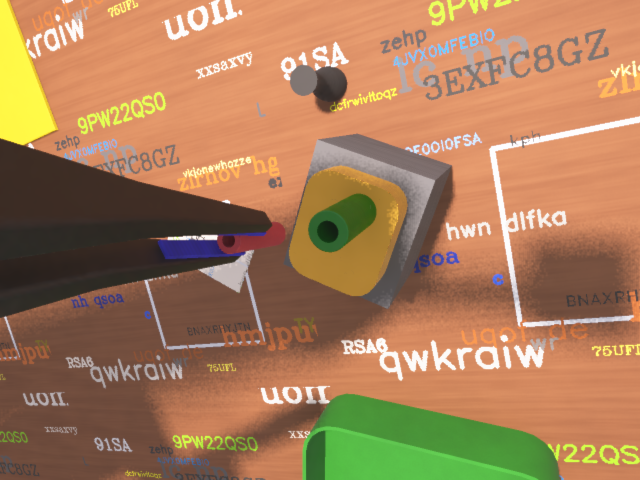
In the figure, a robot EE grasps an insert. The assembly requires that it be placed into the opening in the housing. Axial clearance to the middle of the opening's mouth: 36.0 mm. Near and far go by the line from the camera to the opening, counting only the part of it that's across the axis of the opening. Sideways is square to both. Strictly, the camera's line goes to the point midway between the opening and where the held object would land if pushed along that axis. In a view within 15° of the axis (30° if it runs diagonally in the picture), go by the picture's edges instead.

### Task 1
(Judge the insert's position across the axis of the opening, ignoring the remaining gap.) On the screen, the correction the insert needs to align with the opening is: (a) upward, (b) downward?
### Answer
(b) downward
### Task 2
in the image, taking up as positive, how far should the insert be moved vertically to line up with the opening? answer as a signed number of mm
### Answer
-8.6 mm
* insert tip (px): [274, 233]
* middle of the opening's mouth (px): [327, 231]
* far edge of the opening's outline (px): [318, 236]
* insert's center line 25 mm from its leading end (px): [231, 239]
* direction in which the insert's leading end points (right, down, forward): [0.38, -0.07, 0.92]
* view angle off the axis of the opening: 24°
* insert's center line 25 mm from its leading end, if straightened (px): [234, 254]
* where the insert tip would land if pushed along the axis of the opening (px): [316, 212]
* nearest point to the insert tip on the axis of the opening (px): [288, 257]
